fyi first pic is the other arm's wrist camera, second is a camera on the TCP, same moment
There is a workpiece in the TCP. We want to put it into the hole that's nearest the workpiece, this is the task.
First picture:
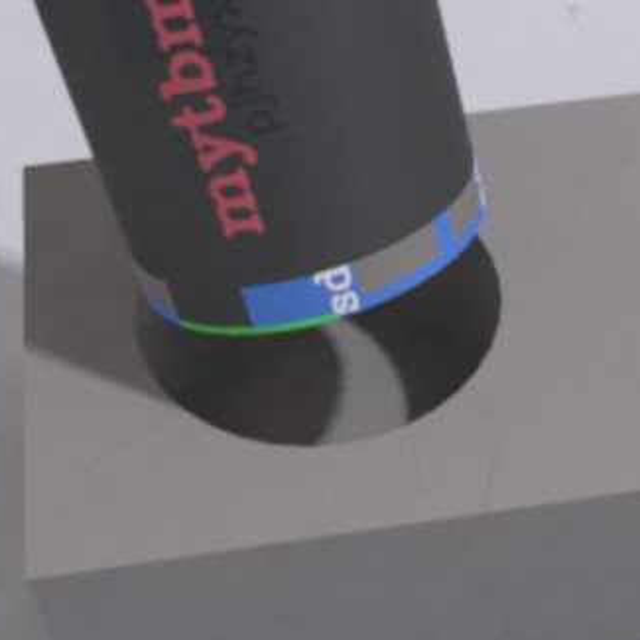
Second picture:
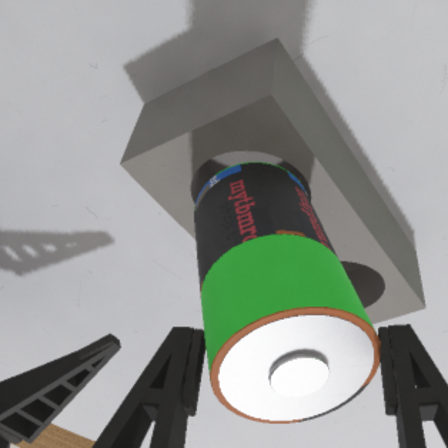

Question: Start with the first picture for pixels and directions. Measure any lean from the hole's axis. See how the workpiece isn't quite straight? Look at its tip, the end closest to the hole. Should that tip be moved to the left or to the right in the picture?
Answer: Left
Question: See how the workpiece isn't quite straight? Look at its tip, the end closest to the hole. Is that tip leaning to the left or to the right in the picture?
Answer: Right
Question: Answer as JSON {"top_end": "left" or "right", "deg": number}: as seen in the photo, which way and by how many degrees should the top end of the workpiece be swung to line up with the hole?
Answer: {"top_end": "right", "deg": 8.9}
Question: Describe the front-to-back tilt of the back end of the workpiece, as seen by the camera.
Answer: Leaning away from the camera
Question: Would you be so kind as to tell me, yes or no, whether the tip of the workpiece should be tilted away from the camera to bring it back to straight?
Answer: Yes
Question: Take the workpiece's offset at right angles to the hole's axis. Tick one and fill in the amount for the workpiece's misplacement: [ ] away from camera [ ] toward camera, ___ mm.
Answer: Away from camera, 1 mm
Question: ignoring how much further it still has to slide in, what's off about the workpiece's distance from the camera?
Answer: it's too far
